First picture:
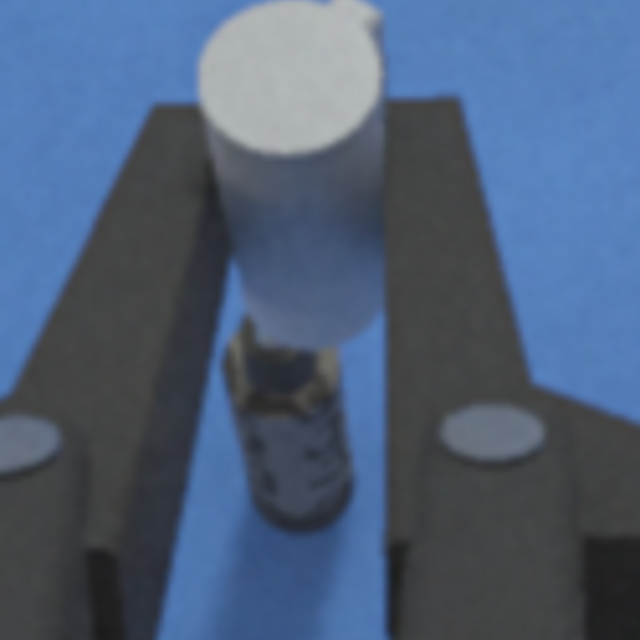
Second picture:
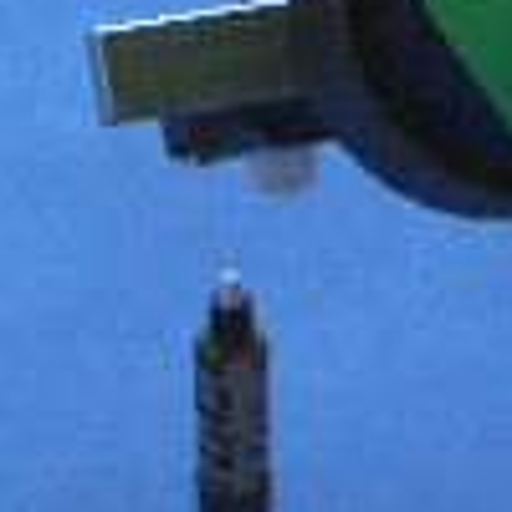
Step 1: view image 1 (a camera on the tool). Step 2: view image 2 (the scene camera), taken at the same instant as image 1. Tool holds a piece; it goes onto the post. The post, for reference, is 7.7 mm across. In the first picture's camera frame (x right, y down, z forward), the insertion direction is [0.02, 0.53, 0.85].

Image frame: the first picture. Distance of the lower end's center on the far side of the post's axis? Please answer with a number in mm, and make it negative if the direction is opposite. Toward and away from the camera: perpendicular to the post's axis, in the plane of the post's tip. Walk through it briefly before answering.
The first picture: lower end at [315, 283], post at [270, 307]
The second picture: lower end at [281, 176], post at [230, 276]
Let g be the gap along the axis, d the offset away from the first picture's camera, and s the offset to the right in the first picture
s ≈ 4.1 mm
In the first picture it looks 1.2 mm out along the axis: 0.44 g + 0.9 d - 0.03 s = 1.2
In the second picture it looks 15.6 mm out along the axis: 0.82 g + 0.51 d + 0.24 s = 15.6
Solving: g = 24.3 mm, d = -10.4 mm
=> -10.4
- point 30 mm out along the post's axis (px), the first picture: [240, 140]
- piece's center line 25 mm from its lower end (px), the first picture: [294, 113]
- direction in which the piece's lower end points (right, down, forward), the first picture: [0.02, 0.53, 0.85]
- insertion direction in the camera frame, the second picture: [-0.02, 0.86, 0.50]
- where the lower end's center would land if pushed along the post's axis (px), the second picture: [282, 303]
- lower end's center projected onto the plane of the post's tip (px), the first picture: [330, 405]
